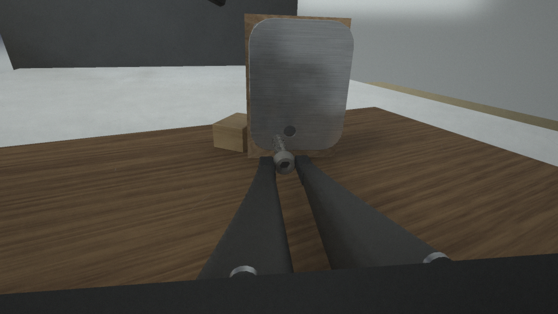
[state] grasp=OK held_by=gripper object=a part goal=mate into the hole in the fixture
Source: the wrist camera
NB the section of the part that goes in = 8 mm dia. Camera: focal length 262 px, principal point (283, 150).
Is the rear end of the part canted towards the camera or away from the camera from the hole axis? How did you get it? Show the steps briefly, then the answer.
If it were straight, the part would be seen about 22° from end-on
It's seen about 29° from end-on
Its rear end leans 29 - 22 = 7° away from the camera, so its tip points towards the camera
So: Away
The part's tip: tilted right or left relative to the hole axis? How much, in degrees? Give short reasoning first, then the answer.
Tip at (277, 139)
30 mm back along its center line: (284, 164)
If it were straight, that would be at (281, 159)
The difference has a component of 1.6 px right
At about 1.78 px/mm, that's 1.6 / 1.78 = 0.9 mm
Its rear end leans asin(0.9 / 30) = 2° that way, so its tip points left
So: Left, 2°
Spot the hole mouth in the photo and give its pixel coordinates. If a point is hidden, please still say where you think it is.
(289, 131)
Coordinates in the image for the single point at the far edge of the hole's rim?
(291, 137)
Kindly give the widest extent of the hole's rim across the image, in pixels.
13 px
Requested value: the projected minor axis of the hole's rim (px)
12 px
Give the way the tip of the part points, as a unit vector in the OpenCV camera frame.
[-0.15, -0.49, 0.86]
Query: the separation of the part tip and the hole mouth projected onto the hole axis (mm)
7.6 mm
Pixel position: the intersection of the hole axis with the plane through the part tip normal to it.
(291, 135)
